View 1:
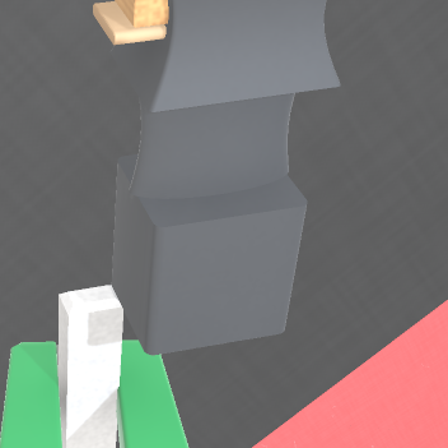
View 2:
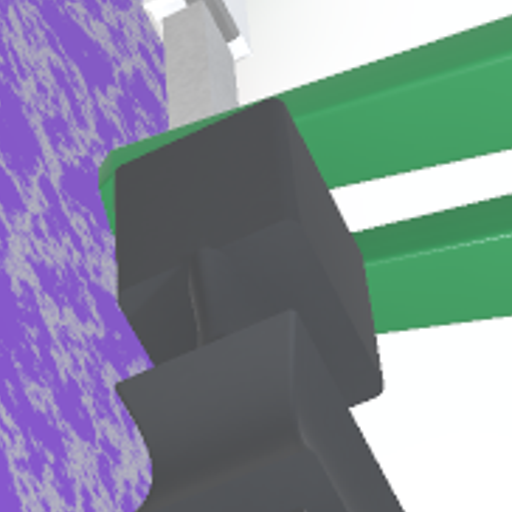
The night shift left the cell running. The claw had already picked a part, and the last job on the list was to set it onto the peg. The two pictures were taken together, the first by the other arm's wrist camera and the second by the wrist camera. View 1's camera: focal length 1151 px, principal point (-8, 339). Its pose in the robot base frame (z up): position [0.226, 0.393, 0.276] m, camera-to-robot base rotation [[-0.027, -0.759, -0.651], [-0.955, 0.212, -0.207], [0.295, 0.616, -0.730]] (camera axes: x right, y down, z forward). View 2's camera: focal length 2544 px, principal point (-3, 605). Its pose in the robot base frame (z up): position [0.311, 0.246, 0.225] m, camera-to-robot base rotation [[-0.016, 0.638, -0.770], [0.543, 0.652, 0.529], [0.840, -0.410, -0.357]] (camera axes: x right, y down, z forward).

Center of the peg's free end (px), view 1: (91, 294)
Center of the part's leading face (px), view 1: (195, 308)
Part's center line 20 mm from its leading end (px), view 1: (211, 160)
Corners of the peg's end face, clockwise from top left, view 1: (67, 291), (108, 284), (115, 297), (73, 304)
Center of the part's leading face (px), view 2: (239, 216)
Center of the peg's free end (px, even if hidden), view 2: (224, 347)
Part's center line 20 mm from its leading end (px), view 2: (254, 363)
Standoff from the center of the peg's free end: 1 mm
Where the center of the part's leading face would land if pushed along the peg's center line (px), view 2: (239, 211)
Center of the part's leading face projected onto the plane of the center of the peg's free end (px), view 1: (195, 312)
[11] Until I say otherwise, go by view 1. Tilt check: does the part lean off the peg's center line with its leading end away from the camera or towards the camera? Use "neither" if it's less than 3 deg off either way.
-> neither
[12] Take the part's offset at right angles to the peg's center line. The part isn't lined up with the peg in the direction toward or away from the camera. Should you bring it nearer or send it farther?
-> Farther
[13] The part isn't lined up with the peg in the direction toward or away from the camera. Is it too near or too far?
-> Too near
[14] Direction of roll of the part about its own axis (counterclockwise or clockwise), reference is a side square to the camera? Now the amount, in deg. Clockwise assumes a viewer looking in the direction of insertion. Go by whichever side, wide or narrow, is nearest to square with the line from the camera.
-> 24 deg counterclockwise
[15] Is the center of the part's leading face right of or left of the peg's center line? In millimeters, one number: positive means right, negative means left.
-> 12
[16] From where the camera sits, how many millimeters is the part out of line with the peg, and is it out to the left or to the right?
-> 12 mm, to the right
